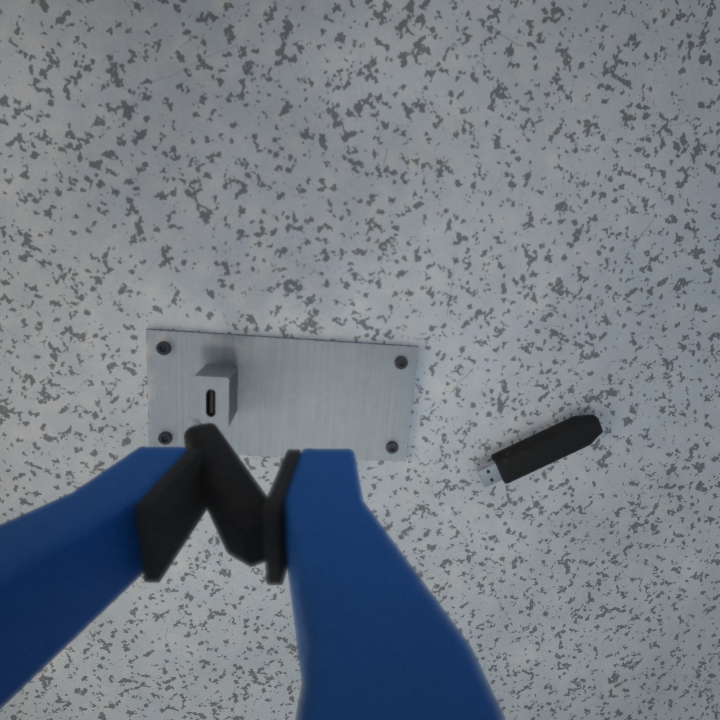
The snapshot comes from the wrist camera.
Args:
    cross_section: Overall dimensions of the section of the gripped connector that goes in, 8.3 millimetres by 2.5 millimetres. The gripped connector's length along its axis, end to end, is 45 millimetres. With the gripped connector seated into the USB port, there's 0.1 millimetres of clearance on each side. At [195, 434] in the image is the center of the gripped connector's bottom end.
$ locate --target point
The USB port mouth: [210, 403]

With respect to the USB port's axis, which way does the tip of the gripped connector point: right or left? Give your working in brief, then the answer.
Tip at [195, 434]
30 mm back along its center line: [230, 495]
If it were straight, that would be at [147, 505]
The difference has a component of 78.2 px right
At about 5.99 px/mm, that's 78.2 / 5.99 = 13.1 mm
Its tail end leans asin(13.1 / 30) = 26° that way, so its tip points left
Final answer: left

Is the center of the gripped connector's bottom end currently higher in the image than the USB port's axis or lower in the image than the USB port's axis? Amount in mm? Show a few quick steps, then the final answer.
Tip at [195, 434], USB port at [210, 403]
Gap along the axis ≈ 27.9 mm
Pushed straight in, it lands at [221, 396]
Its miss has a component of 6.1 px up in the image
Scale that way ≈ 3.27 px/mm
Offset = 6.1 / 3.27 = 1.9 mm
Final answer: 1.9 mm higher

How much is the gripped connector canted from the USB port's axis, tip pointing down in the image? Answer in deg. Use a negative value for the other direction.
-1

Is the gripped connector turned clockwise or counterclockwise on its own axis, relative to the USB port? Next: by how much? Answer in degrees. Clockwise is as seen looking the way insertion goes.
5 deg counterclockwise

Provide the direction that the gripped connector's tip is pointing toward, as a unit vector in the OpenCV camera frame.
[-0.51, -0.22, 0.83]

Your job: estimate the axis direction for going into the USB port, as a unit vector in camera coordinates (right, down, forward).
[-0.09, -0.24, 0.97]
